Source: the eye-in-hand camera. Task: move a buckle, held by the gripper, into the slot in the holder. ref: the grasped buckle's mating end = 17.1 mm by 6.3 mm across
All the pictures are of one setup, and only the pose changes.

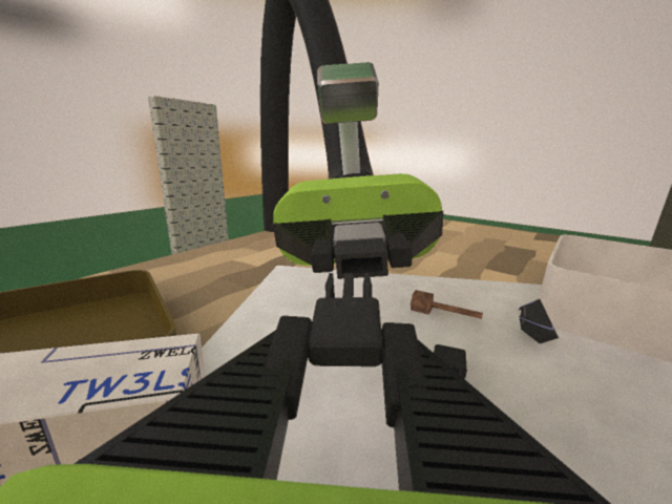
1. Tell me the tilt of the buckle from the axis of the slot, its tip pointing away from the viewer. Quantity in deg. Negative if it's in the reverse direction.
-7
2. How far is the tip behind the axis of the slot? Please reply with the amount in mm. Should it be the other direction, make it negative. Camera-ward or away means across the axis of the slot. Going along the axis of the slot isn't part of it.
-1.3
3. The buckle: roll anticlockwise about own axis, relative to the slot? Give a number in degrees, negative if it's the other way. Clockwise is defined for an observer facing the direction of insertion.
-2
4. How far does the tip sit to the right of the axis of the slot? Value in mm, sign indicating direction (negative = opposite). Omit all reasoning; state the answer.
-5.6

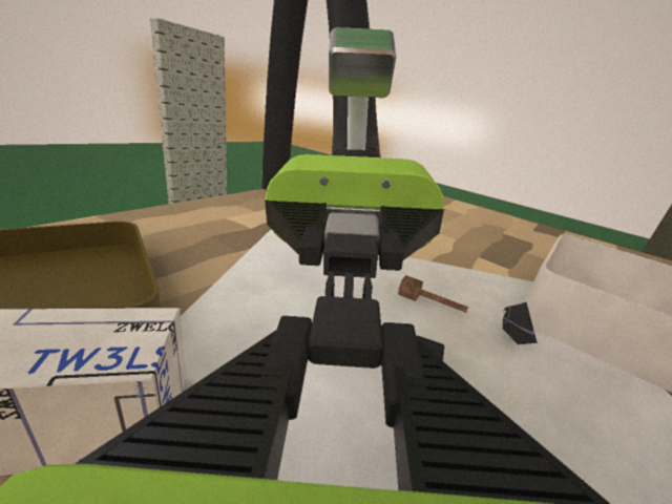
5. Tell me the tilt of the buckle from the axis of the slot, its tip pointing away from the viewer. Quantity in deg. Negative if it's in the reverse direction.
0
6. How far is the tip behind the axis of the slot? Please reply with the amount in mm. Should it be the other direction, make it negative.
0.0
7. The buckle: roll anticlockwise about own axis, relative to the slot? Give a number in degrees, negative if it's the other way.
0
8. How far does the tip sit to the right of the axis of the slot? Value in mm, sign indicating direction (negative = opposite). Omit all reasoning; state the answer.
0.0

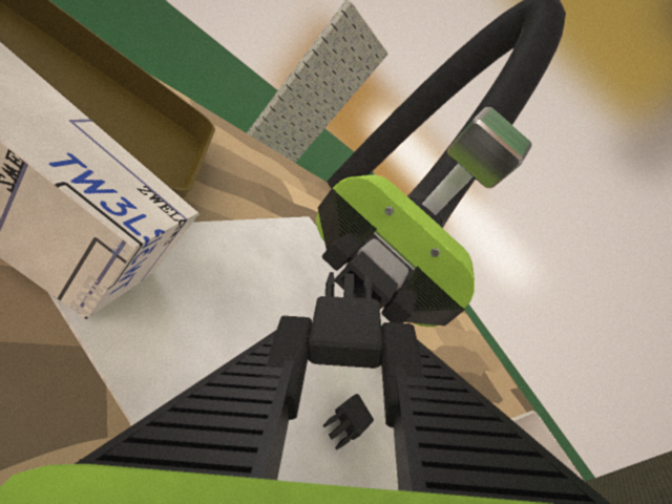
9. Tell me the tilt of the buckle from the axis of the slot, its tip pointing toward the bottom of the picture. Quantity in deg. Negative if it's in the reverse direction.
-13
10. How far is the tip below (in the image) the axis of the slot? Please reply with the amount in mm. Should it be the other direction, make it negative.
-6.7
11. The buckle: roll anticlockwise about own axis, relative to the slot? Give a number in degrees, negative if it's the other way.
+35
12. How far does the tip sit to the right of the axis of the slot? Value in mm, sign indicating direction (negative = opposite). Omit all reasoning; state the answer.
-2.6

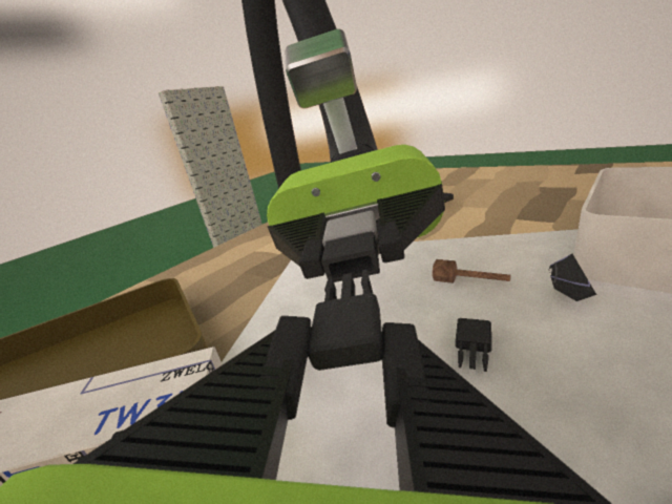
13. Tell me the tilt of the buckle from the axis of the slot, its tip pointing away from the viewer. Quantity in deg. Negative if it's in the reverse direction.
0
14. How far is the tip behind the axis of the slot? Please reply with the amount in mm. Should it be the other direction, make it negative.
-0.3
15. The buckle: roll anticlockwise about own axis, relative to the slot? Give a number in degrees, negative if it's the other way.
0
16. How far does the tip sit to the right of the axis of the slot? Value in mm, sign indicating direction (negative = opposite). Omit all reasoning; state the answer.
-0.4

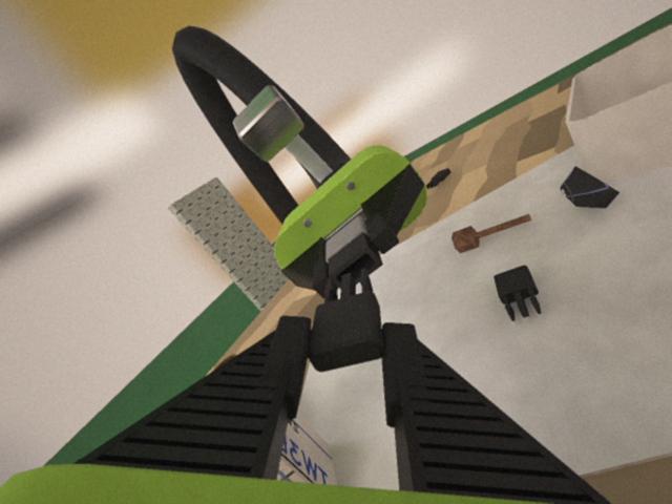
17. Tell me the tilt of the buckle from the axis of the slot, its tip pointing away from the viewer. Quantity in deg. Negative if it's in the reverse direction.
-4
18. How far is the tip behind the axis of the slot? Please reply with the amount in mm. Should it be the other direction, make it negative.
-5.0
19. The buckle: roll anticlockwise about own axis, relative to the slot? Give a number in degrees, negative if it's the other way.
-19
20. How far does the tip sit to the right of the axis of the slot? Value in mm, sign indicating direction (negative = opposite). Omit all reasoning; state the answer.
-3.1

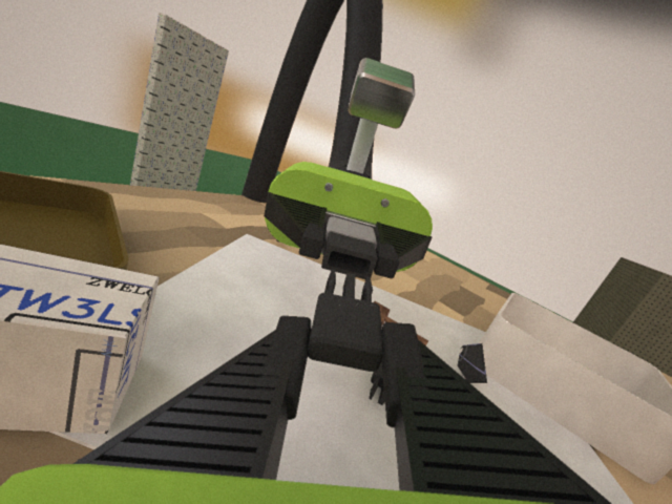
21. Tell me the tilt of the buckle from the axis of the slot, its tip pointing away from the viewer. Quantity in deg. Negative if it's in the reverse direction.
-6
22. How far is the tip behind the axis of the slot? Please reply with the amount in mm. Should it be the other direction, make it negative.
-0.1
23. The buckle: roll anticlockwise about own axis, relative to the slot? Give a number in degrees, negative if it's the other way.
+3
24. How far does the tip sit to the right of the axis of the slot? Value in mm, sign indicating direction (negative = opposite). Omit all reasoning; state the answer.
-0.1

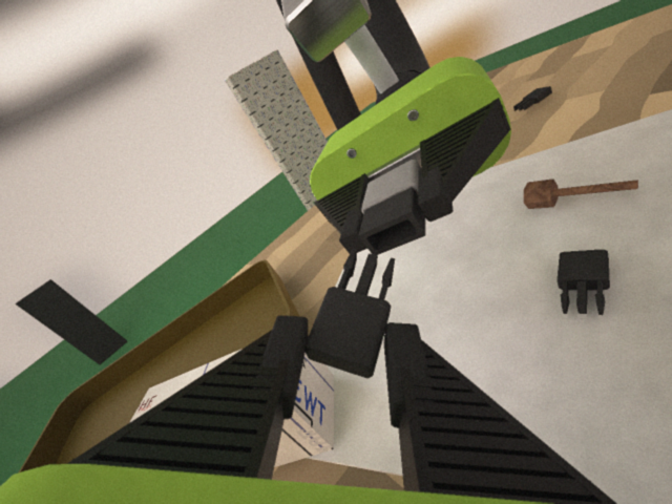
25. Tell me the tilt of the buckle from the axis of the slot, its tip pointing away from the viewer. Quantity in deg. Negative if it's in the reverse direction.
-13
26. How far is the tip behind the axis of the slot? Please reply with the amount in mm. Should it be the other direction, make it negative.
+3.5
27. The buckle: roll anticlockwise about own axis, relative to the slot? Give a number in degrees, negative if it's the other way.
-36
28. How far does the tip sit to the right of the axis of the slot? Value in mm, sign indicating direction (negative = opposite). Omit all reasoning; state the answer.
-5.2

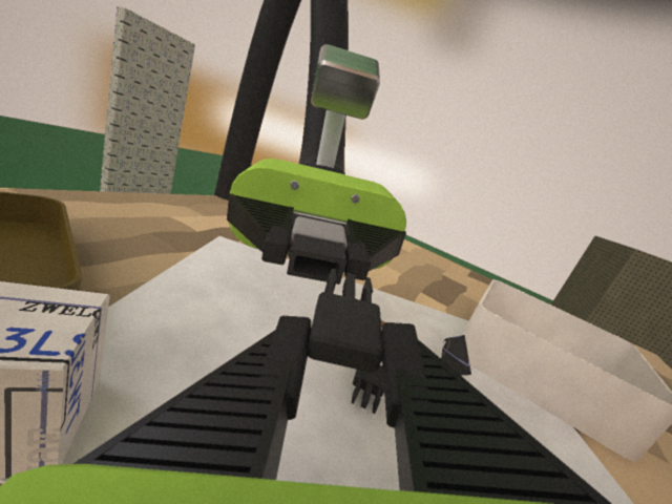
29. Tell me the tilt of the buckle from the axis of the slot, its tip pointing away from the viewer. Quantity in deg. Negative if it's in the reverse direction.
-5
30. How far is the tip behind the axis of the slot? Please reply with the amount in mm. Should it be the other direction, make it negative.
+2.7
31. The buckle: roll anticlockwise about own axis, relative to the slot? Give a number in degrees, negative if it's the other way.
-1
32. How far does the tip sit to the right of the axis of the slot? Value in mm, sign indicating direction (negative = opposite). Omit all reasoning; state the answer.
+12.6
